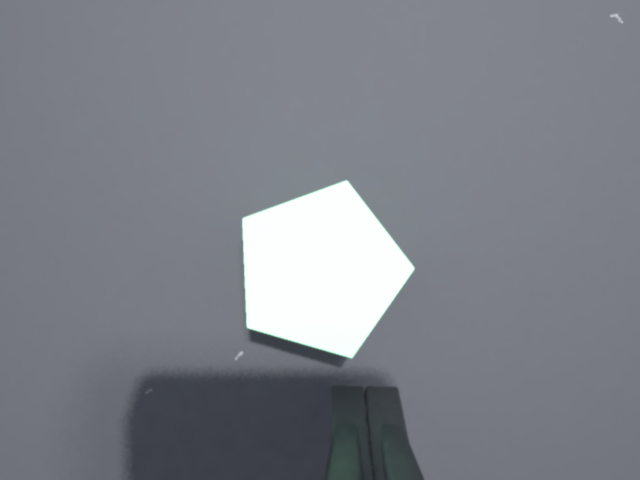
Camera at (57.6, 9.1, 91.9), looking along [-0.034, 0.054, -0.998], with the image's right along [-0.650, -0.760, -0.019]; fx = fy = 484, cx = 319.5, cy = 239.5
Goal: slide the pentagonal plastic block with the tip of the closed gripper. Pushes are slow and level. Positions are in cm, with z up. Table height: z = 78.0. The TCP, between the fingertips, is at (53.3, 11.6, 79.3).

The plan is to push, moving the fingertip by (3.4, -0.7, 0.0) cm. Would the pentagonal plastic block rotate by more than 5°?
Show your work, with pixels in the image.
The push goes from (364, 396) to (299, 282).
In the image, it goes mostly up.
The center of mass is at (321, 266).
The push's line passes left of the center of mass.
Pushing up, left of the center of mass, turns it clockwise.
Answer: Yes

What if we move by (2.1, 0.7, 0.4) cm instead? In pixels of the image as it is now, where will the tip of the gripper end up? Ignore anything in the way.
(292, 358)

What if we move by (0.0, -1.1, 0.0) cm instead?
(394, 371)

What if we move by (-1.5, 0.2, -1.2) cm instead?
(389, 424)

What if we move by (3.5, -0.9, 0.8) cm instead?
(301, 278)
